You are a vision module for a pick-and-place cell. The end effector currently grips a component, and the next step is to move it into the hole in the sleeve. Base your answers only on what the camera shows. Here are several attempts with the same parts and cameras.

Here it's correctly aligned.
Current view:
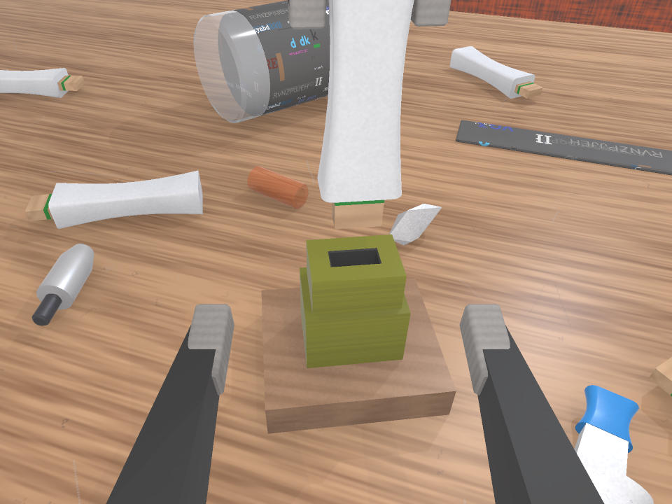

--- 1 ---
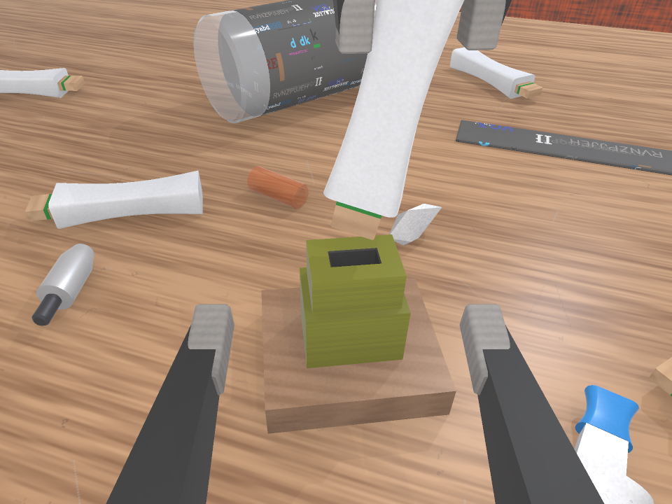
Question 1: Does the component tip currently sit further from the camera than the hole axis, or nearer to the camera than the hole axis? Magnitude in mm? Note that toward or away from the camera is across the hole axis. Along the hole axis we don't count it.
further, 4 mm

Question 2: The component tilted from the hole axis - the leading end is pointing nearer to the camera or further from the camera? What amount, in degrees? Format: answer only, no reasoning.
nearer, 1.4 deg

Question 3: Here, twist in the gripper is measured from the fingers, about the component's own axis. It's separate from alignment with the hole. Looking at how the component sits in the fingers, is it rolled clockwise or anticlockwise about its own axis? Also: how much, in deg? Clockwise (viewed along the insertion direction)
clockwise, 21.8 deg

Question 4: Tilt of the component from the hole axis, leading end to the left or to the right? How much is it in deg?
left, 10.4 deg

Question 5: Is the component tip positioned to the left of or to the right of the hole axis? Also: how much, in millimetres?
left, 1 mm

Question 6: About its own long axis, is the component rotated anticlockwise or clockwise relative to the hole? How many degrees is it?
clockwise, 21.7 deg

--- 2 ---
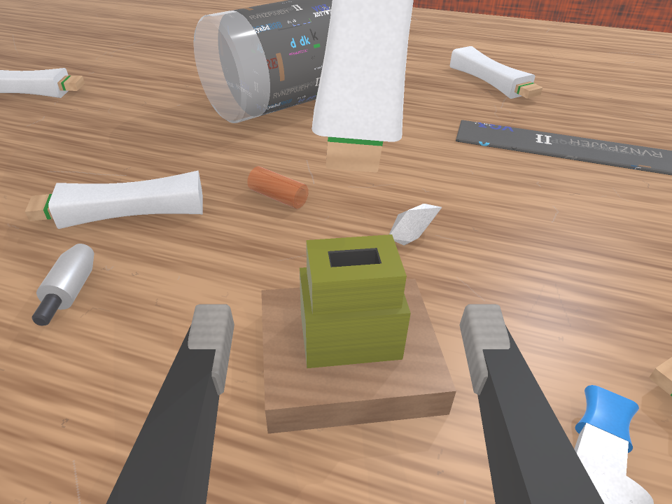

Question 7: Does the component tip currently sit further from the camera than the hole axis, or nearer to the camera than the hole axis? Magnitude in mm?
0 mm

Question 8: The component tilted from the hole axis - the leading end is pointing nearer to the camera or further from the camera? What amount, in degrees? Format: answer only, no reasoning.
further, 4.1 deg

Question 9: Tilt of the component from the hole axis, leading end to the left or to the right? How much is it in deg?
left, 3.6 deg

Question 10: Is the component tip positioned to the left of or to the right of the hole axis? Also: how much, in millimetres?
left, 2 mm

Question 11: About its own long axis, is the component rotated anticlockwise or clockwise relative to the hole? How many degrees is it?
clockwise, 8.9 deg

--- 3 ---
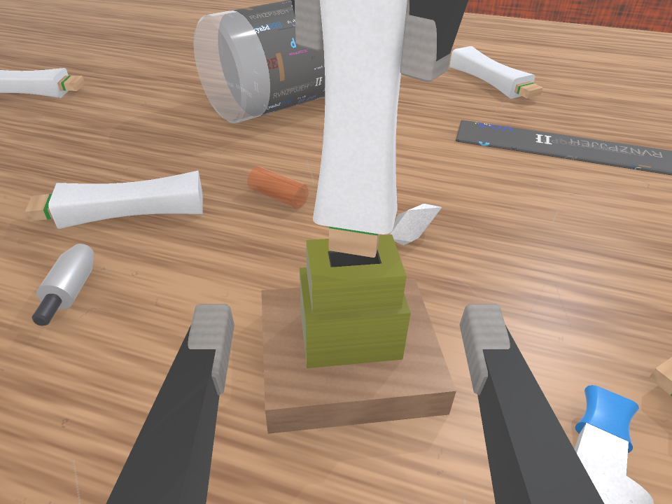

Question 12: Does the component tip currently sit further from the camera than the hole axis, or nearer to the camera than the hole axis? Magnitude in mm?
nearer, 4 mm

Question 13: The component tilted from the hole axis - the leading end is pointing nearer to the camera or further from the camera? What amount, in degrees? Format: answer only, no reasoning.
0.0 deg

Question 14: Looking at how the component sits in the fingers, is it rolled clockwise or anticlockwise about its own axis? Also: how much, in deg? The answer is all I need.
anticlockwise, 24.3 deg

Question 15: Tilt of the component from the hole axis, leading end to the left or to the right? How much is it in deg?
0.0 deg

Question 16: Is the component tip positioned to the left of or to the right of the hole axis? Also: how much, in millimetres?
0 mm

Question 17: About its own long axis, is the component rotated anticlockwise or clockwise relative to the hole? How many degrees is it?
clockwise, 20.2 deg
